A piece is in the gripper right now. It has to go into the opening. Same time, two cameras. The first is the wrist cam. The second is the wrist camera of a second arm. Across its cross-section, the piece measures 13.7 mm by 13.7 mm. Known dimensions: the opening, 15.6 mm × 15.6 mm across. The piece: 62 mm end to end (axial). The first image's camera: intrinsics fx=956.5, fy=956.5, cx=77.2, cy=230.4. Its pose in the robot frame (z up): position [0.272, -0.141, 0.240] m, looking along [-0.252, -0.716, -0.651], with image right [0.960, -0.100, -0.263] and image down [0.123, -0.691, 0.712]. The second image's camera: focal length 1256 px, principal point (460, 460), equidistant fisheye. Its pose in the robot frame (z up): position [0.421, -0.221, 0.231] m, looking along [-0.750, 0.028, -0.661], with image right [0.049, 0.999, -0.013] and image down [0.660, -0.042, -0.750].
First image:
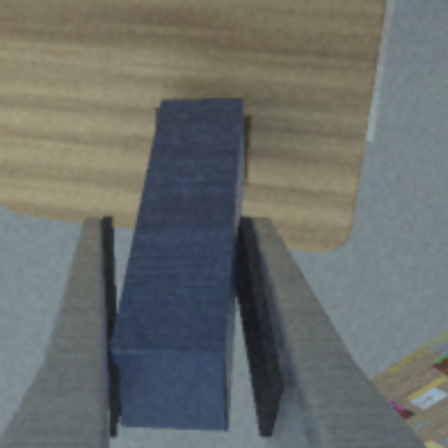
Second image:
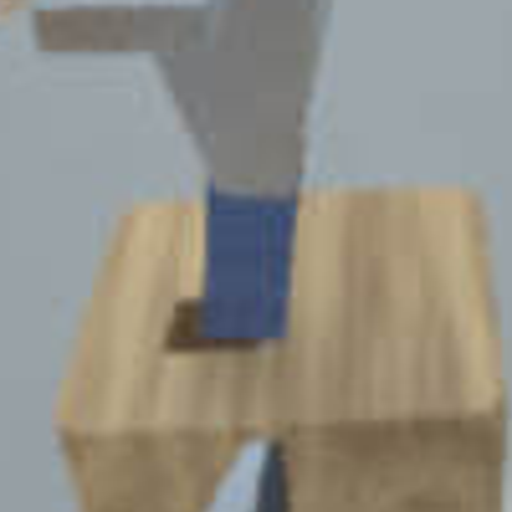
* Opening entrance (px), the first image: (202, 147)
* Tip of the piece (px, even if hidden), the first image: (203, 132)
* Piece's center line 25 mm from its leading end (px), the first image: (192, 217)
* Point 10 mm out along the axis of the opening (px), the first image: (192, 186)
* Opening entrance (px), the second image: (216, 321)
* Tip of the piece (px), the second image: (245, 312)
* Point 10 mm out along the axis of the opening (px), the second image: (208, 271)
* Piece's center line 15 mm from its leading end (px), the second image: (249, 241)
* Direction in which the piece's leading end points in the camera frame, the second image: [-0.16, 0.67, 0.72]
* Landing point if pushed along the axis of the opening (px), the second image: (246, 322)
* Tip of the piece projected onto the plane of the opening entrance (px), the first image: (205, 125)
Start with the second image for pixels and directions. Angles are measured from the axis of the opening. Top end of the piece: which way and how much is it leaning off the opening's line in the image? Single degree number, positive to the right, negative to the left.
8°
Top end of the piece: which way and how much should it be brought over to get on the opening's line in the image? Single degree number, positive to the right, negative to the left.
-8°
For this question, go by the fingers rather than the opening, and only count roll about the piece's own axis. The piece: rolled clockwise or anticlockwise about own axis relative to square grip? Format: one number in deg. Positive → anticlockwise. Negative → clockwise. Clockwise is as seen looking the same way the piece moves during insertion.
7
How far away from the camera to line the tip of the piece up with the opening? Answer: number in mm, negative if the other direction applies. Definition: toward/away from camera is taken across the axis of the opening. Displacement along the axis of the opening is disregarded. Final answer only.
1.5
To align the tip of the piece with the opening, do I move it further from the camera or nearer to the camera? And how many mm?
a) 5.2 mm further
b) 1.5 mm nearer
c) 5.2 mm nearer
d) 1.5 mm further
d
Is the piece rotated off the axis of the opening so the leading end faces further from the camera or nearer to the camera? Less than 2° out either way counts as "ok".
Further
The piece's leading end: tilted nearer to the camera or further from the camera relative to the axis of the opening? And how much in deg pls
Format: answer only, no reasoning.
8° further
